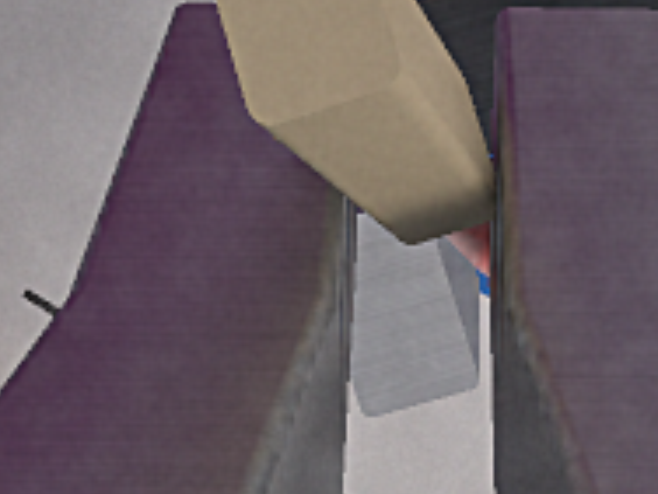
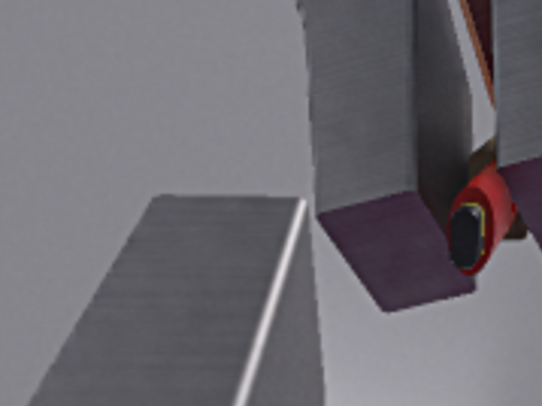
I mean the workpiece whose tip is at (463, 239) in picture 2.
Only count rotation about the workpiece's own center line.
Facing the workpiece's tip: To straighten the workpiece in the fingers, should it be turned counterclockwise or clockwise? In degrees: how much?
18.0 deg counterclockwise
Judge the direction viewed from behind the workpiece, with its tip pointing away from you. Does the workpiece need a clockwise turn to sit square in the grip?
yes
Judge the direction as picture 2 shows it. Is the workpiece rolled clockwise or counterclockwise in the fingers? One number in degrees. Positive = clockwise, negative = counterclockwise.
18.0
